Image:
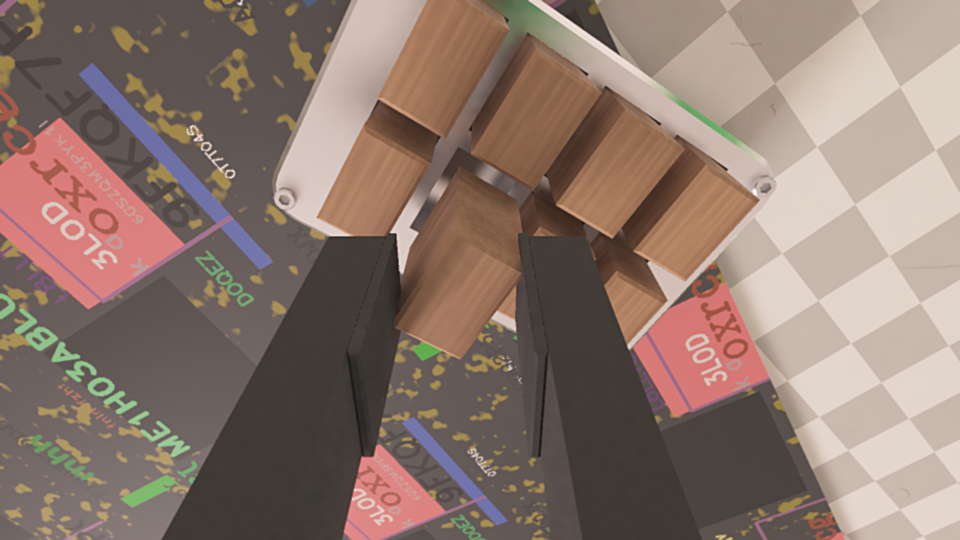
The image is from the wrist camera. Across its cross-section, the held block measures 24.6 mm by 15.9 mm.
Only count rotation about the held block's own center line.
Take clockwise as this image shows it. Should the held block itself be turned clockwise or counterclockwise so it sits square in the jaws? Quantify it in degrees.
32° counterclockwise
